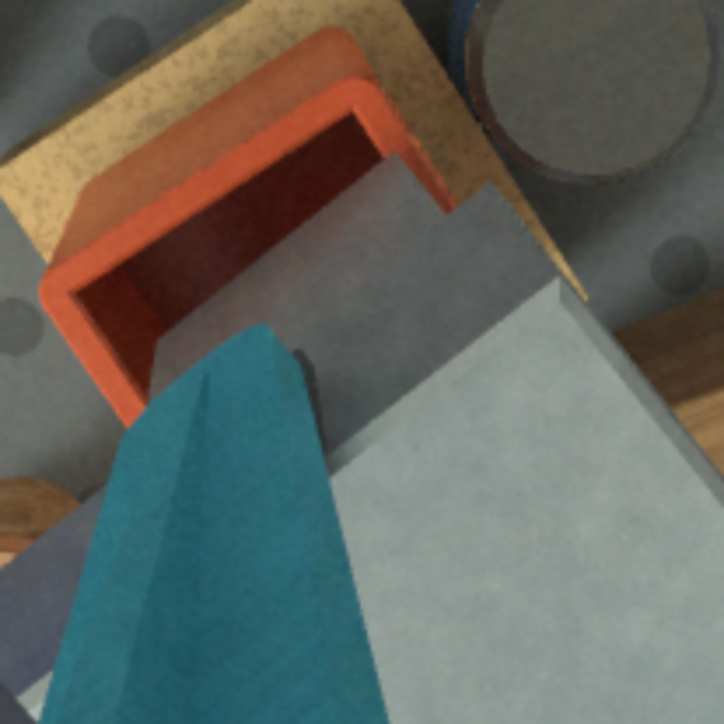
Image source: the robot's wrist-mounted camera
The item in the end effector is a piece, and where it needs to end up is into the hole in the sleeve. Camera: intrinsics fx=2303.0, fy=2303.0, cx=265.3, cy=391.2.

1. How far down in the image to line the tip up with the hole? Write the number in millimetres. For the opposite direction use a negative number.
-1.5

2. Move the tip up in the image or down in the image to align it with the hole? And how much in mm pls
1.5 mm up

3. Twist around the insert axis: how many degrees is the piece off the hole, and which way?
6°, counterclockwise

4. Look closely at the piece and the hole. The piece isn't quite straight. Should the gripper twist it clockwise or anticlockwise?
clockwise
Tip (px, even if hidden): (368, 359)
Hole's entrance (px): (303, 340)
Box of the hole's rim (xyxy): [74, 111, 530, 558]

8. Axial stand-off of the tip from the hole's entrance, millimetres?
Unclear from nearly end-on: about 0 to 9 mm. A side view would settle it.
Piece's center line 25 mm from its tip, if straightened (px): (380, 407)
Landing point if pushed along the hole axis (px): (366, 351)
